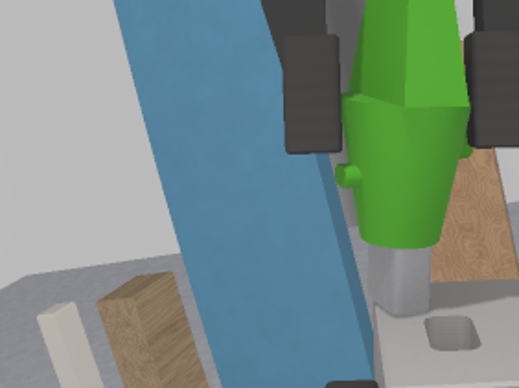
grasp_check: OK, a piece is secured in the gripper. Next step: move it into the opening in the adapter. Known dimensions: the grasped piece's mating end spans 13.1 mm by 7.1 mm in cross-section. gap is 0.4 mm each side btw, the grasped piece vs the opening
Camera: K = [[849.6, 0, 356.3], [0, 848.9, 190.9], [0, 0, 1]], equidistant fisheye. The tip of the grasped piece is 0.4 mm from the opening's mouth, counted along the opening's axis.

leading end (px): [396, 301]
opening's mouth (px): [451, 332]
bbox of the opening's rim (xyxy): [422, 314, 483, 352]
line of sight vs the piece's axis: 69 degrees
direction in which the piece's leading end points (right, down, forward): [-0.03, 0.97, 0.23]
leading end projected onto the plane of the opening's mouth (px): [396, 303]
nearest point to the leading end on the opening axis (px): [451, 330]

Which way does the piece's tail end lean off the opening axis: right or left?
right

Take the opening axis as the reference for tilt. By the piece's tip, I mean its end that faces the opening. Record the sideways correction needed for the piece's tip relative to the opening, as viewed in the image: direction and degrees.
Right, 3°

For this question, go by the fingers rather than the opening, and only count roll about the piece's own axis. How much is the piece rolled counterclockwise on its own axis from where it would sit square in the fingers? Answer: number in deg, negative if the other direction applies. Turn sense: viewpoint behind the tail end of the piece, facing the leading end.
+20

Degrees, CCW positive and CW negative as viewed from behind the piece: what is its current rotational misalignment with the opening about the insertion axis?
20°

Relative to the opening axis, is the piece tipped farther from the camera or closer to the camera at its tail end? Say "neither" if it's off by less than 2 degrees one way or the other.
neither

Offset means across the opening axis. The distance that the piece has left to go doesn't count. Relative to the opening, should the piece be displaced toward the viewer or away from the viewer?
Toward the viewer

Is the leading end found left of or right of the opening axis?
left

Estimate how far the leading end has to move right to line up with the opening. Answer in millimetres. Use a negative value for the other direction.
+9.0
